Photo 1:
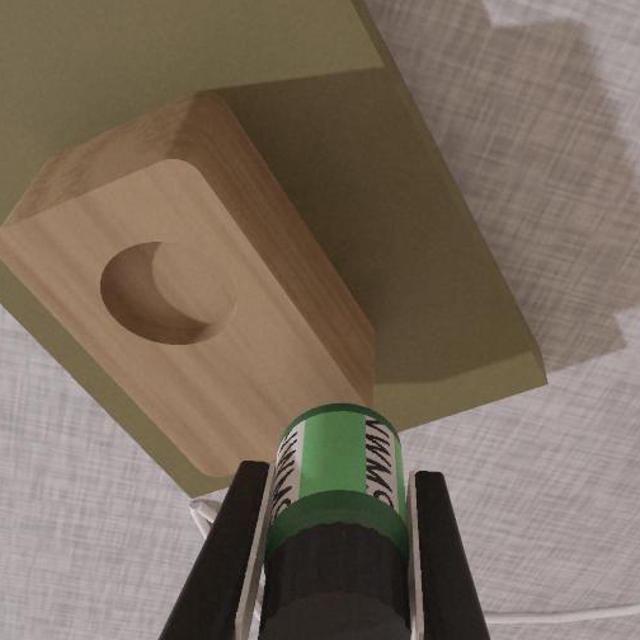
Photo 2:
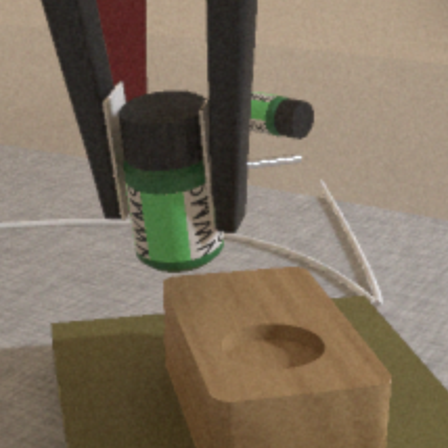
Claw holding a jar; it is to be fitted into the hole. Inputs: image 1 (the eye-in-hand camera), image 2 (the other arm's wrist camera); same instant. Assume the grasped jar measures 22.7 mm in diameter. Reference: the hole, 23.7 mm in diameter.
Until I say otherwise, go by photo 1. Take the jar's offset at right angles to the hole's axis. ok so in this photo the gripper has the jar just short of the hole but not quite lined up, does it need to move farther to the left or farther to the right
farther to the left
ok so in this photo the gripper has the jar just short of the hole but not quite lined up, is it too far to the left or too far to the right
too far to the right
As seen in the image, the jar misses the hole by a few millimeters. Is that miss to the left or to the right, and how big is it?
To the right, 35.1 mm
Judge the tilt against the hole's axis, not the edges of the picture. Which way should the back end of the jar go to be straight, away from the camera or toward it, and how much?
Away from the camera, 11 degrees.
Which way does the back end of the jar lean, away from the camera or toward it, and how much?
Toward the camera, 11 degrees.
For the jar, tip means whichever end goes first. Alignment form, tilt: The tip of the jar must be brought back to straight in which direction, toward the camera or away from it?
The tip must be brought back 11° toward the camera.
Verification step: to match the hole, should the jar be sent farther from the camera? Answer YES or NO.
NO
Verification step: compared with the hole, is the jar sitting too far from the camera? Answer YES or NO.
YES
